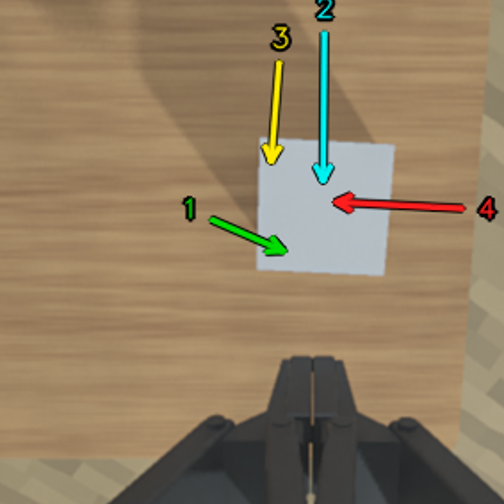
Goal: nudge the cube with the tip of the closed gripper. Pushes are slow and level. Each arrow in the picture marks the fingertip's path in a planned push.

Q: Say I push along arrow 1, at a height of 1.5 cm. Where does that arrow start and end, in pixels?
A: From (212, 219) to (282, 250)

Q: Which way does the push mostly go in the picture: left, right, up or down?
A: right

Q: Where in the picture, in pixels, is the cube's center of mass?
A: (322, 202)

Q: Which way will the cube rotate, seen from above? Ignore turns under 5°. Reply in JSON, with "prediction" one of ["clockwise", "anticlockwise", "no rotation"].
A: {"prediction": "anticlockwise"}
